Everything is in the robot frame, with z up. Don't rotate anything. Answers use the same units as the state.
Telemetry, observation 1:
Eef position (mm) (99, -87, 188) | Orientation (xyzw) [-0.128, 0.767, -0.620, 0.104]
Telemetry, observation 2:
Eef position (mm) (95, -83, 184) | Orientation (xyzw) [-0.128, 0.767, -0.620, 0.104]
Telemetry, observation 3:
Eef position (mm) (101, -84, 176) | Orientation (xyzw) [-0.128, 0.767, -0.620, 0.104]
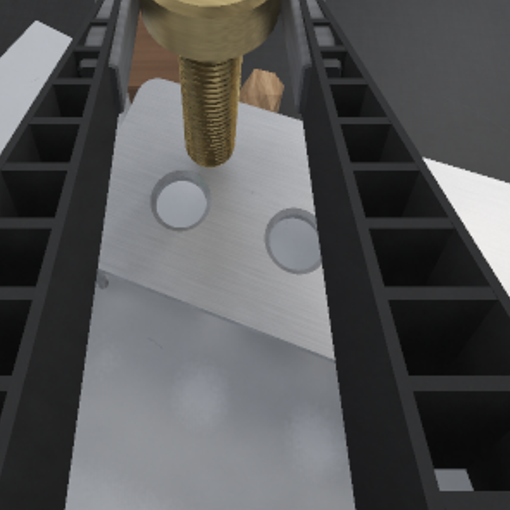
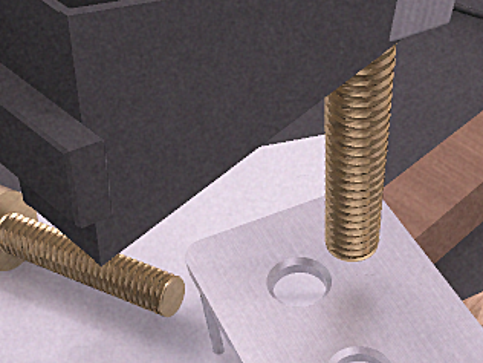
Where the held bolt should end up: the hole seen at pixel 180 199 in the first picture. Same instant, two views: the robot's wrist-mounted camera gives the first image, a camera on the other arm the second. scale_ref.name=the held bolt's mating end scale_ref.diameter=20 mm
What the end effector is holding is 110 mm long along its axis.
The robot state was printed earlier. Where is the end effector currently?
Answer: (101, -84, 176)
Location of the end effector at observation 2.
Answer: (95, -83, 184)
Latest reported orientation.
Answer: [-0.128, 0.767, -0.620, 0.104]
